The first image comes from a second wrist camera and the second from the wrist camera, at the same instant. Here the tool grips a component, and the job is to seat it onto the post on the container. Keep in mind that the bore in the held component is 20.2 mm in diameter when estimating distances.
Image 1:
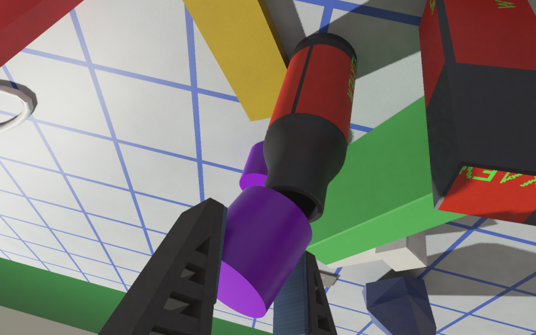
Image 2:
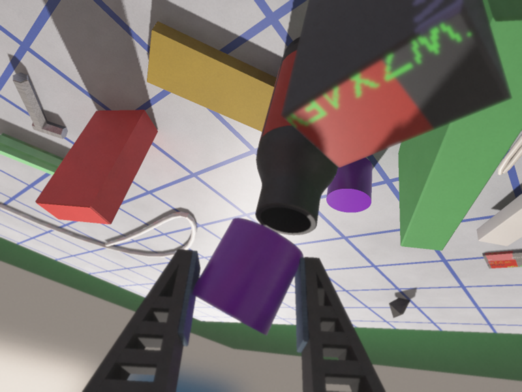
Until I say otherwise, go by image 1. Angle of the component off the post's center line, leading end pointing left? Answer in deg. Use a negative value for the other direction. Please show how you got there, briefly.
Leading end at [275, 217]
20 mm back along its center line: [234, 272]
If it were straight, that would be at [257, 284]
The difference has a component of 26.0 px left
At about 4.01 px/mm, that's 26.0 / 4.01 = 6.5 mm
Its back end leans asin(6.5 / 20) = 19° that way, so its leading end points right
Answer: -19
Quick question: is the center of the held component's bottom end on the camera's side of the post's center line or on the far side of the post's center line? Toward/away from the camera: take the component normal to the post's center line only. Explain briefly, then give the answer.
Image 1: leading end at [275, 217], post at [291, 206]
Image 2: leading end at [267, 238], post at [285, 221]
Let g be the gap along the axis, d the offset away from image 1's camera, and s the offset to the right in image 1
s ≈ -3.9 mm
In image 1 it looks 4.1 mm out along the axis: 0.83 g + 0.56 d + 0.01 s = 4.1
In image 2 it looks -4.3 mm across the axis (right is positive): 0.65 d + 0.76 s = -4.3
Solving: g = 6.4 mm, d = -2.1 mm
Answer: Camera's side
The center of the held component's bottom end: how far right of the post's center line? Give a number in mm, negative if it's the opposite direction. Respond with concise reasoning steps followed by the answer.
Leading end at [275, 217], post at [291, 206]
Gap along the axis ≈ 6.4 mm
Pushed straight on, it lands at [279, 199]
Its miss has a component of 13.0 px left
Scale that way ≈ 3.37 px/mm
Offset = 13.0 / 3.37 = 3.9 mm
Answer: -3.9
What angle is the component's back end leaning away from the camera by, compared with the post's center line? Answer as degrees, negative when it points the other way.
-2
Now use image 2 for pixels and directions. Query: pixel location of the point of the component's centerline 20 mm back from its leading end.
[235, 300]
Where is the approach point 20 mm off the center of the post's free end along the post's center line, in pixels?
[273, 284]
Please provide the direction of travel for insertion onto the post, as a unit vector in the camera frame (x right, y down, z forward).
[0.20, -0.83, 0.52]
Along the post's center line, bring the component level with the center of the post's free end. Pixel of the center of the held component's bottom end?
[271, 219]
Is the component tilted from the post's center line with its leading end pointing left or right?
Right
